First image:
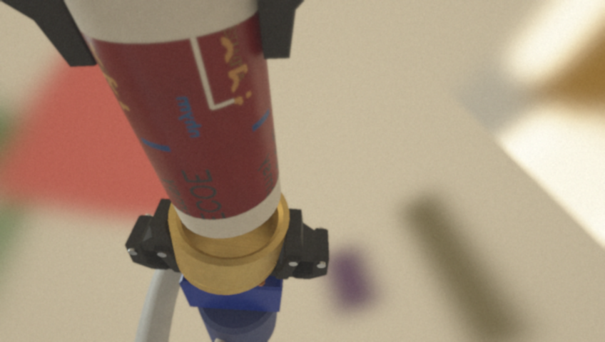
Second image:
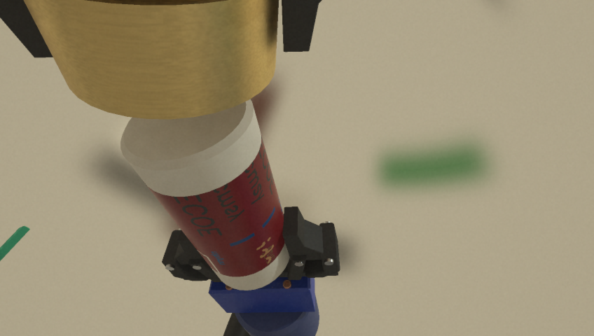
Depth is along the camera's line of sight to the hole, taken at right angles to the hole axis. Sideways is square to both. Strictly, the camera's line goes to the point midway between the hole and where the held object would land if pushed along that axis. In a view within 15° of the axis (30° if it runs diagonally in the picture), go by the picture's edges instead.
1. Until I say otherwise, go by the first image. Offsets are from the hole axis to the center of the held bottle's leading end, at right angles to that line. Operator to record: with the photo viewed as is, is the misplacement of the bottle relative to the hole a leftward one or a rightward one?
Leftward

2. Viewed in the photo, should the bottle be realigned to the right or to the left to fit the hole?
Right

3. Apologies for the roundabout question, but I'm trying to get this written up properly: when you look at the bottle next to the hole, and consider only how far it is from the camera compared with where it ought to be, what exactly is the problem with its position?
It's too close to the camera

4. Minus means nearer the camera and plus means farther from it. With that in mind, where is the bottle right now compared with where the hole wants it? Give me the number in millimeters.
-4.4 mm

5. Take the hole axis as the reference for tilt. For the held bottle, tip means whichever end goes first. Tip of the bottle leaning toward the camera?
Yes

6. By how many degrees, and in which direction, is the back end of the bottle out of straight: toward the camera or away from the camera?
2.3°, away from the camera

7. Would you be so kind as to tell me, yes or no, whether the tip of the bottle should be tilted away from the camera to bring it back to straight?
Yes

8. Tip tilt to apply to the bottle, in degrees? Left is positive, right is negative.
+12.6°
